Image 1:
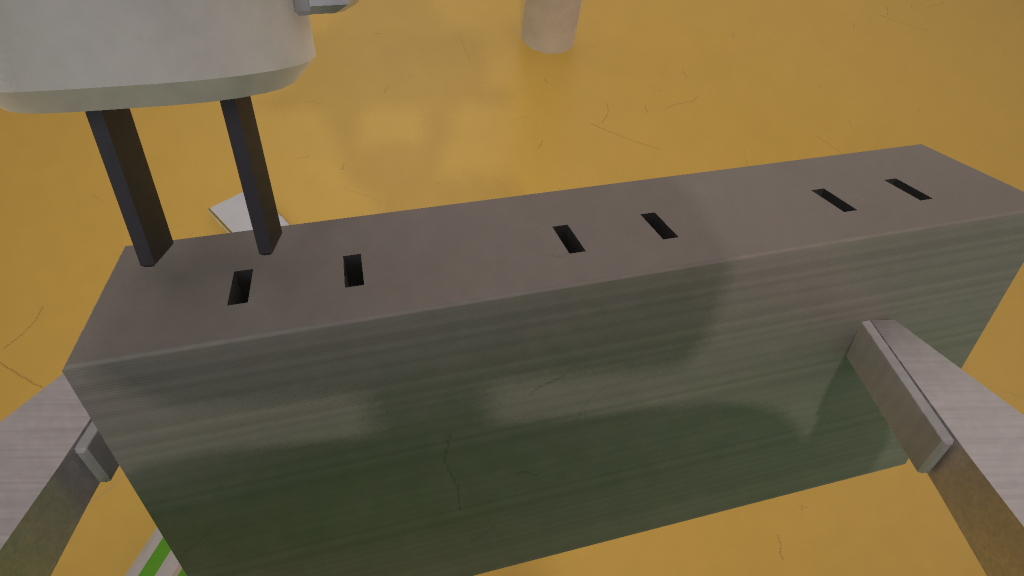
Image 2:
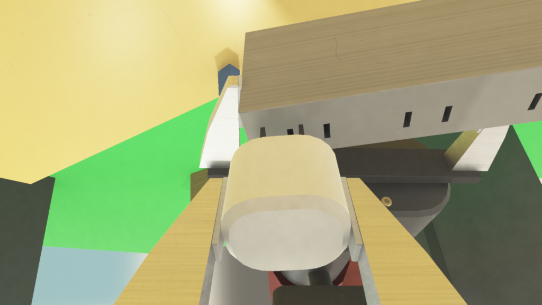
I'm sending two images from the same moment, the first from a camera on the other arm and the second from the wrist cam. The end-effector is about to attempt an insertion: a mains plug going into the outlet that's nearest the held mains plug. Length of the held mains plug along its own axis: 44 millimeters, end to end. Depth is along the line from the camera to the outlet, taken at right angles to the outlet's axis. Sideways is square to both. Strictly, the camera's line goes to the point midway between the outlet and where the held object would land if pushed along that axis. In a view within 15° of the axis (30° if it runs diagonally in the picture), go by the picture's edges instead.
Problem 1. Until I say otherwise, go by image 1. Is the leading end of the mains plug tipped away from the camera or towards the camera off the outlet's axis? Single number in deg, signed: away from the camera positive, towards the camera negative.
-8.2
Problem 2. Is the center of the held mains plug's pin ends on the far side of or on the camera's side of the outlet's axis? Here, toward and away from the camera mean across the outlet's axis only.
Far side
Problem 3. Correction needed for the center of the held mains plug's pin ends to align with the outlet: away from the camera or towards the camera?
Towards
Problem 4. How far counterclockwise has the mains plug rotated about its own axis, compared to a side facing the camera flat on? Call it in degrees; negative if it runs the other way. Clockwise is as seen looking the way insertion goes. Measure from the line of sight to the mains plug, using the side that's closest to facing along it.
-19.7
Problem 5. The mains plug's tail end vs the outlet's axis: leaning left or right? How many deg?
Right, 2.1°
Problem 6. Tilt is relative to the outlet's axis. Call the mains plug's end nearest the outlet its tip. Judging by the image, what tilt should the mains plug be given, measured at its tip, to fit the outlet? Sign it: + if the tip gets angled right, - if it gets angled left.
2.1°
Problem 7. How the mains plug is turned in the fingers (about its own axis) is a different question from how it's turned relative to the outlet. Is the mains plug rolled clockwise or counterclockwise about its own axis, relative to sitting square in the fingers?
Counterclockwise
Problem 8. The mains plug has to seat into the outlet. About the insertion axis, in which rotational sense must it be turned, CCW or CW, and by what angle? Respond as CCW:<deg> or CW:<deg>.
CCW:5.1
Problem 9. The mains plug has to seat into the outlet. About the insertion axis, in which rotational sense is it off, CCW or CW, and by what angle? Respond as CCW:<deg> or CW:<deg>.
CW:5.1
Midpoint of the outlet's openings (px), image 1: (298, 278)
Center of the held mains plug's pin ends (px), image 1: (216, 251)
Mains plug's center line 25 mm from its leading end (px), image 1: (147, 19)
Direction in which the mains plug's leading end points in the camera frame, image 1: [0.04, 0.89, 0.46]
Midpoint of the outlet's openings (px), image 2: (308, 133)
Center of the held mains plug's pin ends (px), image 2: (282, 132)
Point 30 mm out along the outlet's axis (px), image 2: (319, 205)
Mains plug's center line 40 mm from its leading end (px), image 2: (285, 228)
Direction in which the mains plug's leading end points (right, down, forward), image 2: [0.01, -0.62, 0.78]
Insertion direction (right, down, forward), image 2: [-0.01, -0.73, 0.68]
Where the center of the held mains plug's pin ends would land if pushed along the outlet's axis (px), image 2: (282, 127)
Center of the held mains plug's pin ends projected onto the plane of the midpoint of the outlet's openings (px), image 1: (222, 268)
